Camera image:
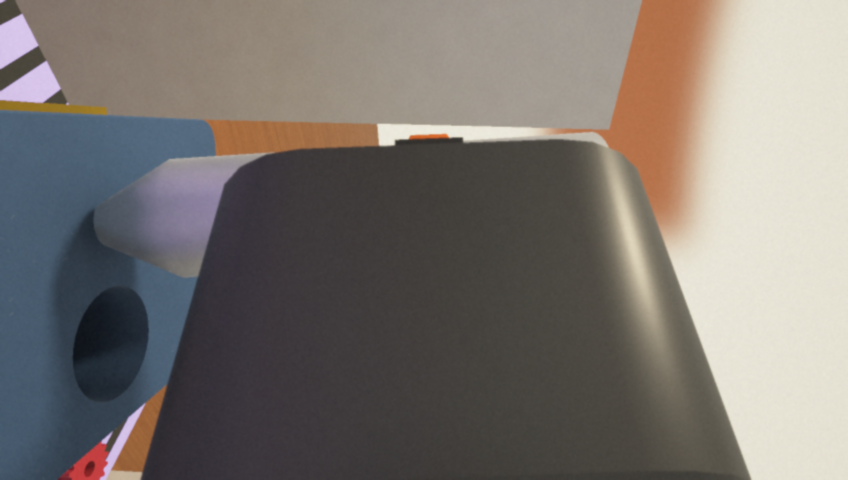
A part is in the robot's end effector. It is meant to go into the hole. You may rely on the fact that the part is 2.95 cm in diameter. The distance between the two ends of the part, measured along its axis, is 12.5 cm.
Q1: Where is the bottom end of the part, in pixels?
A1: [104, 224]
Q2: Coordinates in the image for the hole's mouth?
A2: [114, 342]
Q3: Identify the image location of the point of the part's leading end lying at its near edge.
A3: [93, 221]
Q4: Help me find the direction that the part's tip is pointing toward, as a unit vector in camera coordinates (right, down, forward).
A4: [-0.99, 0.09, -0.13]
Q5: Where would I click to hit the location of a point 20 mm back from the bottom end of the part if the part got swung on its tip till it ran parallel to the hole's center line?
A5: [184, 227]
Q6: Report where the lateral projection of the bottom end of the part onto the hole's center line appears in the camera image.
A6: [122, 343]
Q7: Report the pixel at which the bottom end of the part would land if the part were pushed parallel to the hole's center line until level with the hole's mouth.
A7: [96, 224]
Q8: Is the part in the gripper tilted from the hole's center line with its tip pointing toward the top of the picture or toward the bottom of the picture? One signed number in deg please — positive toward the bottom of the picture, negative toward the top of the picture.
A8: 8
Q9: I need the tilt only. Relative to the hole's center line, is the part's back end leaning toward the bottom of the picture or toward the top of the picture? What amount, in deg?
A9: Up, 8°
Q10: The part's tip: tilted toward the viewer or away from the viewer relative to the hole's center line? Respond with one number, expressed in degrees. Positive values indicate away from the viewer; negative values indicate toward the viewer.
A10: -9
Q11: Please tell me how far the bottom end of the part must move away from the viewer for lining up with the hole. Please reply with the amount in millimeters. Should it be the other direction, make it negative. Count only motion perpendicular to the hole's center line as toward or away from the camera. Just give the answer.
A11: 11.9
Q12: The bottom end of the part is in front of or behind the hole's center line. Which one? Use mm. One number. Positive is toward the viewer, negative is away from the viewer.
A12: 11.9
